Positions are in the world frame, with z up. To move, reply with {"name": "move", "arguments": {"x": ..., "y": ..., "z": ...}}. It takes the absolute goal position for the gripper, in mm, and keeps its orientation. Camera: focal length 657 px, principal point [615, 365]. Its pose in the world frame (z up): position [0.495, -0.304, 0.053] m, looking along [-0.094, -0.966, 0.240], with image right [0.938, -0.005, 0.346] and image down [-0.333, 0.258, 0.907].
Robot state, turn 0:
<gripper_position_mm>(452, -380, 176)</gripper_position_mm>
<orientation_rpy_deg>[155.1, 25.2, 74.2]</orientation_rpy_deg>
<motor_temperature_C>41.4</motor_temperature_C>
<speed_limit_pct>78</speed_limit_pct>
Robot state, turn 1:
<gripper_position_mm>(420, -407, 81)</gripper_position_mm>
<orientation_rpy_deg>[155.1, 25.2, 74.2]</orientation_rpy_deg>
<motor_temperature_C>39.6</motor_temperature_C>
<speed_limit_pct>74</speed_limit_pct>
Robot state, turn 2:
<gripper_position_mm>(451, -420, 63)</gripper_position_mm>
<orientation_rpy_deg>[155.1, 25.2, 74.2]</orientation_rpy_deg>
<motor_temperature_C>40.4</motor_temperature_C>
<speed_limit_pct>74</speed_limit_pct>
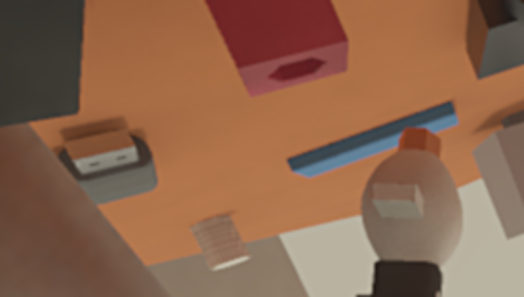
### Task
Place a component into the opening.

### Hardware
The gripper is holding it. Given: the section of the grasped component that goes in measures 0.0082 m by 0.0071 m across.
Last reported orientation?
[155.1, 25.2, 74.2]
